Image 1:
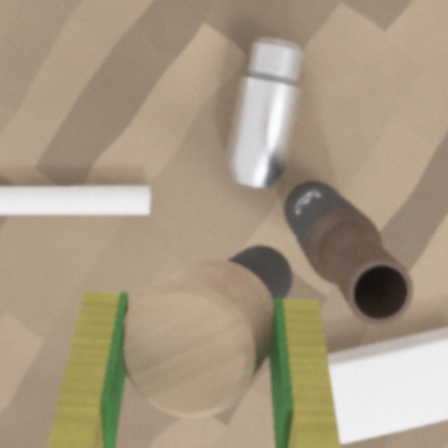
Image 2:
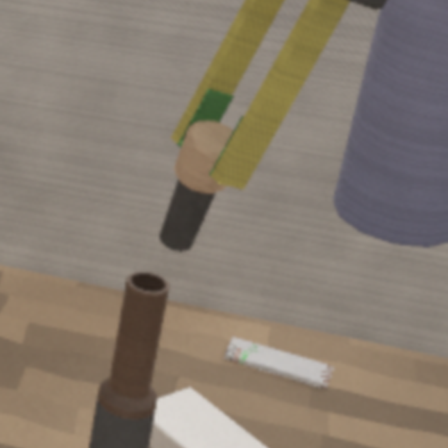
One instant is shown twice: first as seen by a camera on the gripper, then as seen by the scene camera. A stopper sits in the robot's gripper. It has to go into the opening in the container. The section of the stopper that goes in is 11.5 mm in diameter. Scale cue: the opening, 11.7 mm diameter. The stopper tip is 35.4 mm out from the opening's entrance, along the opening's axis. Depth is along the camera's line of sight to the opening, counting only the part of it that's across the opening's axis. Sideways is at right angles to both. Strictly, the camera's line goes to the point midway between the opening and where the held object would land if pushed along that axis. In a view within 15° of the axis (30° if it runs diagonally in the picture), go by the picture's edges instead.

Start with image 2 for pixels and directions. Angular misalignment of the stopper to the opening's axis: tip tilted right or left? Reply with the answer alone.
Left
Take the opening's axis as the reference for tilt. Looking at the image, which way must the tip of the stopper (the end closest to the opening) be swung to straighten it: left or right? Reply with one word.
right
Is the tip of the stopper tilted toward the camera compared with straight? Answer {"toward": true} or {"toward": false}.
{"toward": false}
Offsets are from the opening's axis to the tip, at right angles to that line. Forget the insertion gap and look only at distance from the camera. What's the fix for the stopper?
Move it away from the camera.
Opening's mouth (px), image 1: x=380, y=292
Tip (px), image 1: x=261, y=276
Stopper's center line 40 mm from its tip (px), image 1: x=191, y=345
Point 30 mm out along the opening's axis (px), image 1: x=414, y=334
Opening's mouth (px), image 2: x=148, y=282
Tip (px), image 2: x=176, y=239
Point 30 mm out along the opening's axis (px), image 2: x=161, y=206
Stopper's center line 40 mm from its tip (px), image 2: x=212, y=145
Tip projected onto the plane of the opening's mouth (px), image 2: x=158, y=333
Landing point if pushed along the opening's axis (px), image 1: x=250, y=236
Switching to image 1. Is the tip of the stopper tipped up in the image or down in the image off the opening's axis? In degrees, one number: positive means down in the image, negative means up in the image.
1
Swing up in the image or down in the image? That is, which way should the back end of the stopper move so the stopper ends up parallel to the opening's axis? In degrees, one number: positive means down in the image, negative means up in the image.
1
